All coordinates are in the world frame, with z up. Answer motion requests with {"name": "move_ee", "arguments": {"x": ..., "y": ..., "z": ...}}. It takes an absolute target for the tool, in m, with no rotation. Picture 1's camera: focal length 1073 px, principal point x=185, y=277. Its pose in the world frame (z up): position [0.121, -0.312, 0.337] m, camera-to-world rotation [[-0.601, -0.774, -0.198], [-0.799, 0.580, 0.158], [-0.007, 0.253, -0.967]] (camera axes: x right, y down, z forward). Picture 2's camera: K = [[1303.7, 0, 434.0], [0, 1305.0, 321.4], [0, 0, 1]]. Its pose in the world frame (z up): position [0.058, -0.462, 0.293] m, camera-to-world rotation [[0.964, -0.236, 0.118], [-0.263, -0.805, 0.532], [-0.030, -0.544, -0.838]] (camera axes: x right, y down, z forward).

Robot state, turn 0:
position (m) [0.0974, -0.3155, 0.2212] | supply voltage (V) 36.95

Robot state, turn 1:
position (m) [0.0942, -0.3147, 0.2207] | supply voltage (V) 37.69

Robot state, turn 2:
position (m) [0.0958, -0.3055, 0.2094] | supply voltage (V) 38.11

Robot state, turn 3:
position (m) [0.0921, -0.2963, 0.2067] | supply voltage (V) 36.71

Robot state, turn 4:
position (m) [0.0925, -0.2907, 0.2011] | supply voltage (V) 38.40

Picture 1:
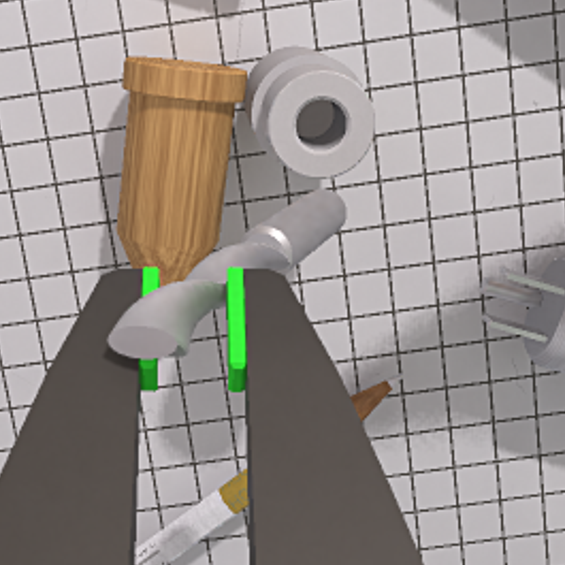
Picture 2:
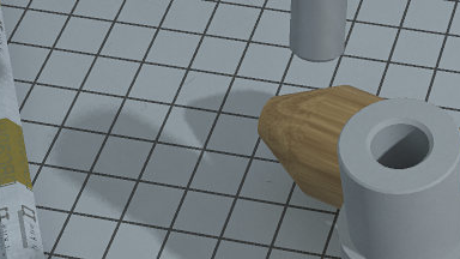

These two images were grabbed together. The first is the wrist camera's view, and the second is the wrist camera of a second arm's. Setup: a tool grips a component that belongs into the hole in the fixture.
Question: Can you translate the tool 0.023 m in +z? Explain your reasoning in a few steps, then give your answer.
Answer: Now at [0.0925, -0.2907, 0.2011]
Move by [0.0000, 0.0000, 0.0230]
x: 0.0925 + 0.0000 = 0.0925
y: -0.2907 + 0.0000 = -0.2907
z: 0.2011 + 0.0230 = 0.2241
Final answer: {"name": "move_ee", "arguments": {"x": 0.0925, "y": -0.2907, "z": 0.2241}}
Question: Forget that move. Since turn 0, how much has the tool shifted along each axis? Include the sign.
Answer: [-0.0049, 0.0248, -0.0201]
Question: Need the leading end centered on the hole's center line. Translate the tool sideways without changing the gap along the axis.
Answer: {"name": "move_ee", "arguments": {"x": 0.1033, "y": -0.3000, "z": 0.2011}}
